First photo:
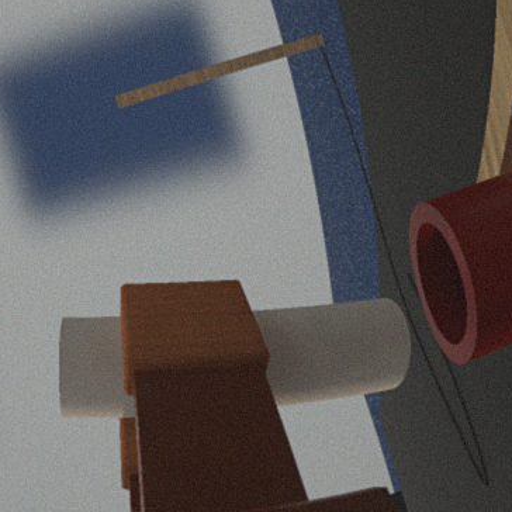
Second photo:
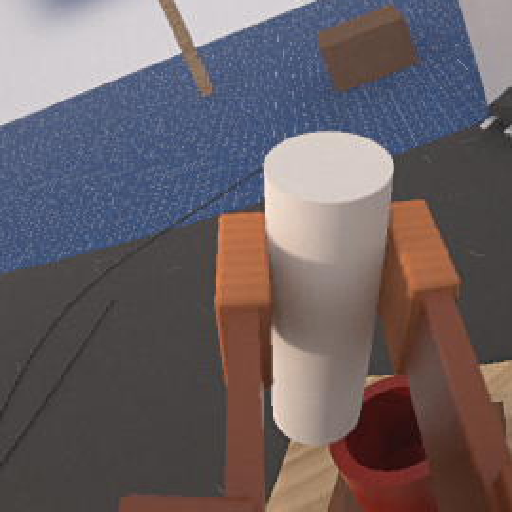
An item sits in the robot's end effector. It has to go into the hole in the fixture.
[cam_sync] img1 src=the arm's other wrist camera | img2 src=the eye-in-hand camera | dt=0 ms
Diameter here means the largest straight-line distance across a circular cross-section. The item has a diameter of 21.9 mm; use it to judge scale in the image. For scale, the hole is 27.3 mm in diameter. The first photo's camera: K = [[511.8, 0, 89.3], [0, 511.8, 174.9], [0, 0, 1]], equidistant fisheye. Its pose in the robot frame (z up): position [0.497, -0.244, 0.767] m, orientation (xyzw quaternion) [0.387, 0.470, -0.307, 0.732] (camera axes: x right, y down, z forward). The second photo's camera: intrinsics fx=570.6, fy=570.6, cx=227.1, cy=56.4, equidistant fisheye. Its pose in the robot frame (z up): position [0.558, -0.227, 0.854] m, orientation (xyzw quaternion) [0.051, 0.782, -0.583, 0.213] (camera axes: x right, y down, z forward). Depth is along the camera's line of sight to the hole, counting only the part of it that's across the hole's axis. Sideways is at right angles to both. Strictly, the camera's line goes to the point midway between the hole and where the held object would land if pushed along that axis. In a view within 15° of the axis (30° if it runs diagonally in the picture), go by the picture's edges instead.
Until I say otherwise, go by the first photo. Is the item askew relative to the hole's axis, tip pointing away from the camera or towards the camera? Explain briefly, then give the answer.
If it were straight, the item would be seen about 78° from end-on
It's seen about 59° from end-on
Its rear end leans 78 - 59 = 19° towards the camera, so its tip points away from the camera
So: Away
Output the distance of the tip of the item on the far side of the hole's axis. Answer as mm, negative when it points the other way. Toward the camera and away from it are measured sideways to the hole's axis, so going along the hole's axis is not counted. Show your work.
The first photo: tip at [386, 343], hole at [440, 283]
The second photo: tip at [316, 408], hole at [396, 427]
Let g be the gap along the axis, d the offset away from the first photo's camera, and s the offset downward in the first photo
s ≈ 9.0 mm
In the first photo it looks 16.3 mm out along the axis: 0.94 g + 0.33 d - 0.01 s = 16.3
In the second photo it looks -16.3 mm across the axis (right is positive): -0.61 d - 0.79 s = -16.3
Solving: g = 12.1 mm, d = 15.1 mm
So: 15.1
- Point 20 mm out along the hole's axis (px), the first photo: [356, 312]
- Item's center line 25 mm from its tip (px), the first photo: [291, 356]
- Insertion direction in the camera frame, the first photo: [0.93, -0.28, -0.26]
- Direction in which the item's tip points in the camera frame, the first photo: [1.00, -0.02, -0.02]
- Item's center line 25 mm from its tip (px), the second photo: [320, 350]
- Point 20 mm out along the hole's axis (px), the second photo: [377, 383]
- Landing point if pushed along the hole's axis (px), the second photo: [330, 433]
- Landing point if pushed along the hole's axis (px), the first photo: [431, 328]
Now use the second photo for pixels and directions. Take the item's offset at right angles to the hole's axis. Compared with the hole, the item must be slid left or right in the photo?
Right
